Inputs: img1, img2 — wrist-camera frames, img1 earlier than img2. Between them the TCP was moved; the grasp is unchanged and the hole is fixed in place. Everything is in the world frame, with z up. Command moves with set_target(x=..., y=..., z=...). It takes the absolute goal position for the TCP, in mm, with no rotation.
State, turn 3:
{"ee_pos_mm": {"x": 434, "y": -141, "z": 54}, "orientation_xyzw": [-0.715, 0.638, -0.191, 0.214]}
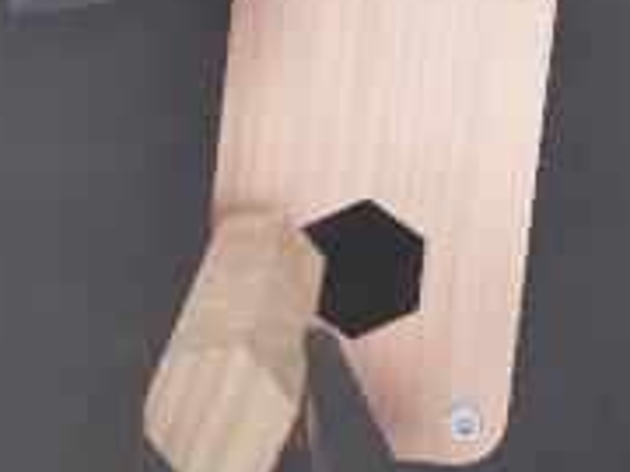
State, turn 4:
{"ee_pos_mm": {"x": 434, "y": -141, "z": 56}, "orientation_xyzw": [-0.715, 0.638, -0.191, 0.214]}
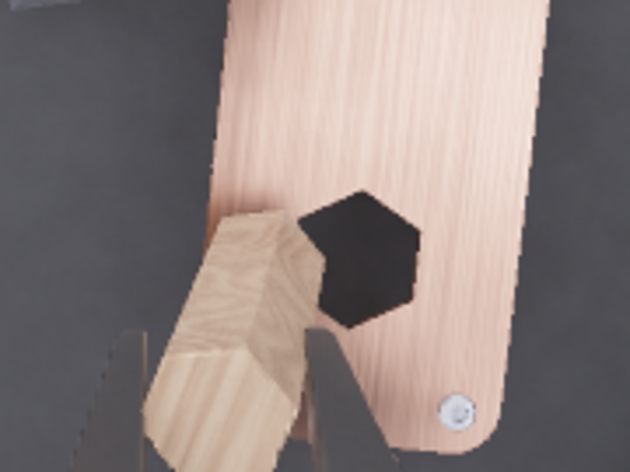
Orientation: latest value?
[-0.715, 0.638, -0.191, 0.214]
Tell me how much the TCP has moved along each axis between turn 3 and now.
{"x": 0, "y": 0, "z": 2}
